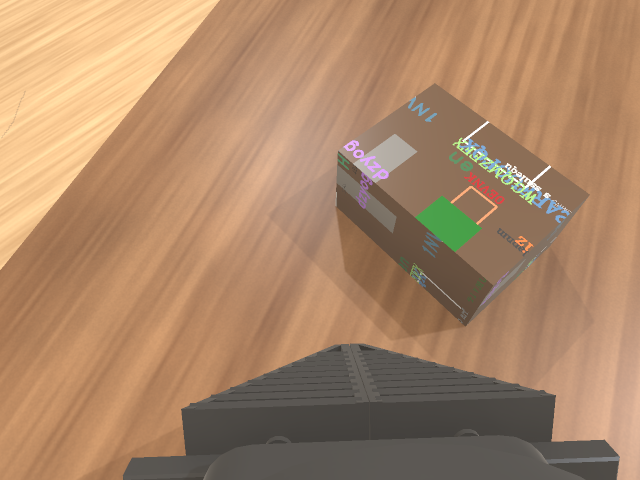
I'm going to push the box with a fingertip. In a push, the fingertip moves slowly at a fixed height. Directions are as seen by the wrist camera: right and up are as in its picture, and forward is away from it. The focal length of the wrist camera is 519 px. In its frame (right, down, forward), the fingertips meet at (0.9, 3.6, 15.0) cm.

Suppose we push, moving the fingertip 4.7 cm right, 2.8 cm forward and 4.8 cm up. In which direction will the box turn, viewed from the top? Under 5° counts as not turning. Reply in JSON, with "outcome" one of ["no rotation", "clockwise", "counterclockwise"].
{"outcome": "counterclockwise"}

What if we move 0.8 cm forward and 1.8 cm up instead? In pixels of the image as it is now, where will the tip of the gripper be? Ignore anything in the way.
(348, 299)

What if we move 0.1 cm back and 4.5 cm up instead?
(349, 208)
